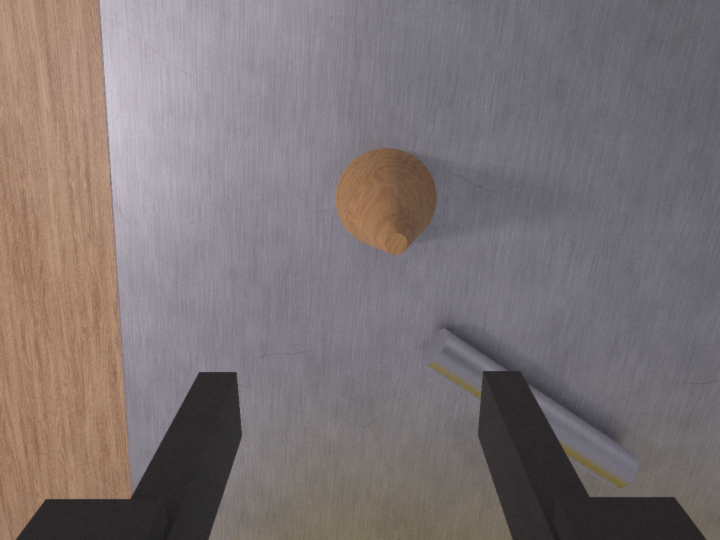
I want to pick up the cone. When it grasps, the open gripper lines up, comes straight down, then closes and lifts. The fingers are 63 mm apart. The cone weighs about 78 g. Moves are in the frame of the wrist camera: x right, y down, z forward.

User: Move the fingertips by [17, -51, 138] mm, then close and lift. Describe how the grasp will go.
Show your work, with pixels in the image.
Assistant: Open fingertips: [331, 239] and [454, 238]
Their height above the table: 75 mm
Way in: clear.
The fingers overlap it by 26 mm from their tips.
Width at the pads: 23 mm
Once gripped, the pads press on it about 15° from head-on.
Weight: about 78 g
Center of mass: [388, 209], 3 mm horizontally from the middle of where it's gripped
The pads can hold that.
Answer: It's held firmly, and lifts cleanly.
